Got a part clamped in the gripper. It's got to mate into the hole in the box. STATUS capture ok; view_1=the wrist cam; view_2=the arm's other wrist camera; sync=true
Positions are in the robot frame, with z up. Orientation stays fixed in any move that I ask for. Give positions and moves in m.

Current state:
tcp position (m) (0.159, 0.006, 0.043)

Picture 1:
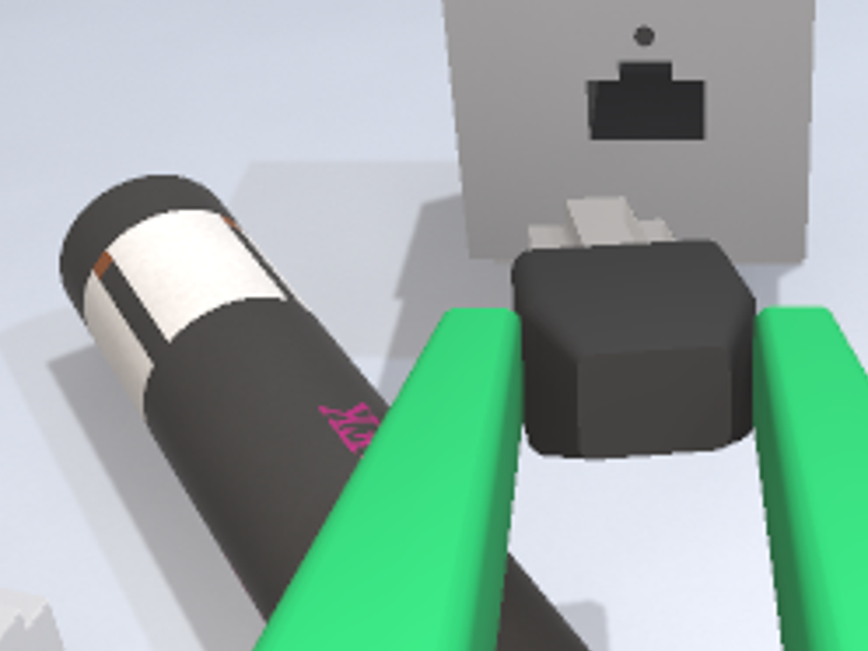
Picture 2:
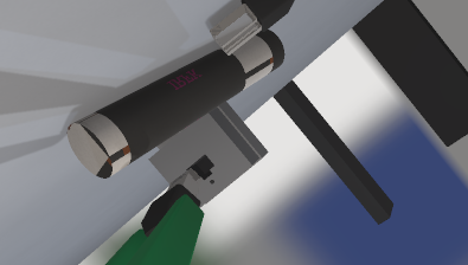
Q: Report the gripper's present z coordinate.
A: 0.043
